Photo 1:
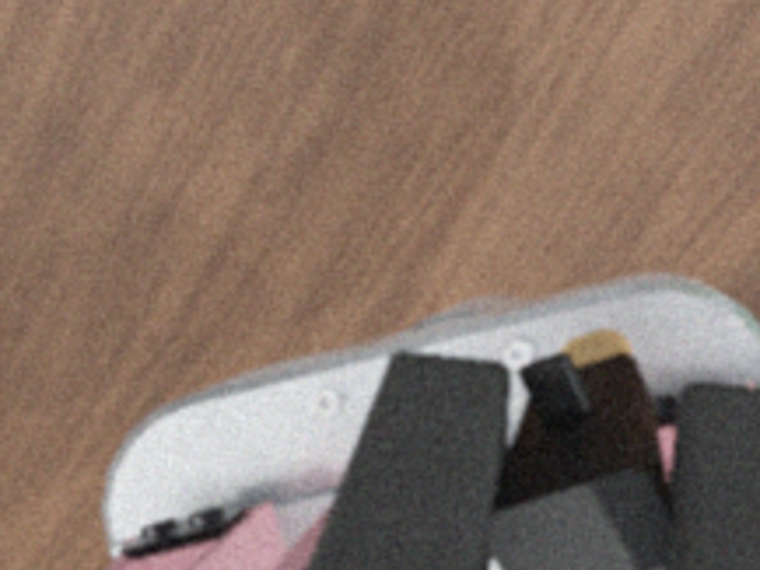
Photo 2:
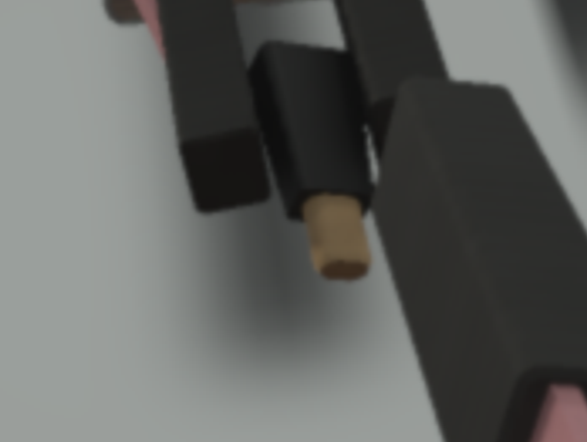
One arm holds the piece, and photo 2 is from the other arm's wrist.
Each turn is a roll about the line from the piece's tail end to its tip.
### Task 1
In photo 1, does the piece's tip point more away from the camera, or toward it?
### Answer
away

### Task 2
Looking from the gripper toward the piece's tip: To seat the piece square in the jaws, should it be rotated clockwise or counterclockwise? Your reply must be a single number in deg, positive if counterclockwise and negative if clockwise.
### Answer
-26.6

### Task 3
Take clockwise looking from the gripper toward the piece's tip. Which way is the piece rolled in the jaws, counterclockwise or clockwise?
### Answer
counterclockwise
